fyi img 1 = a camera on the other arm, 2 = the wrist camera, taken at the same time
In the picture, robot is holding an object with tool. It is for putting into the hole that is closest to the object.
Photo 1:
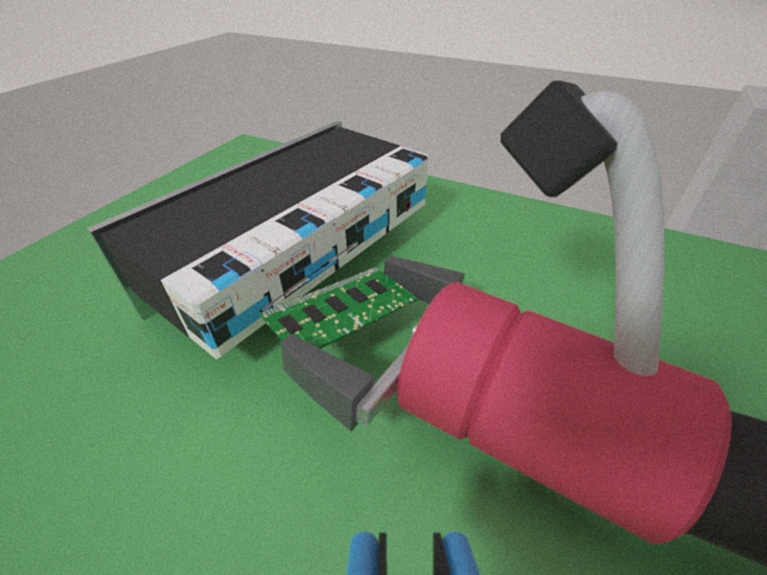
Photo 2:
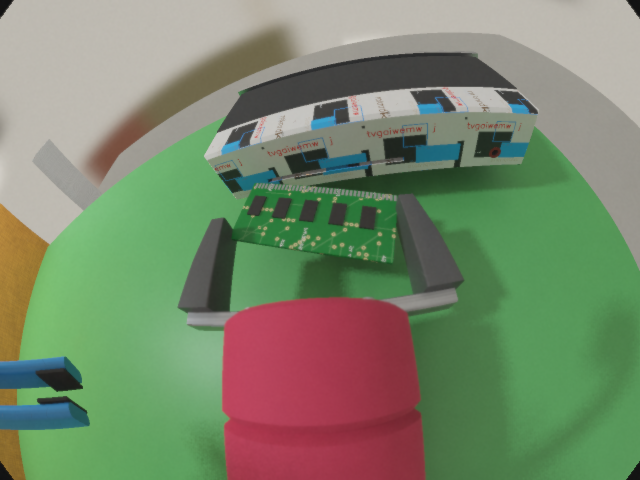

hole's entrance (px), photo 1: (313, 273)
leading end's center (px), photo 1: (323, 288)
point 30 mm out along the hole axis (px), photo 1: (352, 295)
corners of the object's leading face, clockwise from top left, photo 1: (262, 311), (373, 267), (373, 269), (262, 314)
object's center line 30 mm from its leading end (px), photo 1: (356, 318)
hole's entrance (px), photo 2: (332, 168)
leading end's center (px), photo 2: (321, 188)
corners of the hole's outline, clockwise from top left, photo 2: (268, 179), (401, 157), (401, 160), (269, 182)
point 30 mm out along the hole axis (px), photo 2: (331, 211)
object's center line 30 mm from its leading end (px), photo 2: (307, 237)
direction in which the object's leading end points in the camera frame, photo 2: [0.22, -0.86, 0.47]
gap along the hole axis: 13.2 mm
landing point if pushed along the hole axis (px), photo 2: (322, 170)
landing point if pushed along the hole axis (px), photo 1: (306, 279)

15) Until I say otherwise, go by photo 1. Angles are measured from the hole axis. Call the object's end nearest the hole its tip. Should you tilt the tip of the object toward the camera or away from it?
toward

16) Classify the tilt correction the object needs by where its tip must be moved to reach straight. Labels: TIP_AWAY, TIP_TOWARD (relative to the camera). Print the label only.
TIP_TOWARD

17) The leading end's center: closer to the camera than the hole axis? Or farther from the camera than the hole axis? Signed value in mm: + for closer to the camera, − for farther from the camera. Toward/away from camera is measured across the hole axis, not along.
+3.0

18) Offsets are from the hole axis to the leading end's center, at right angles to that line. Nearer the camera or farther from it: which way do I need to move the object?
Farther from it.

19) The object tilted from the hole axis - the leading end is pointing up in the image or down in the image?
up

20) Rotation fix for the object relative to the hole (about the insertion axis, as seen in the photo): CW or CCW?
CCW

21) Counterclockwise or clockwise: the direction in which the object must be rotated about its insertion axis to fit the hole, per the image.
counterclockwise

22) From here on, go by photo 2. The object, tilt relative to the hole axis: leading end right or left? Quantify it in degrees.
right, 10°

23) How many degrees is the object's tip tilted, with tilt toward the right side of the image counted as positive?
10°
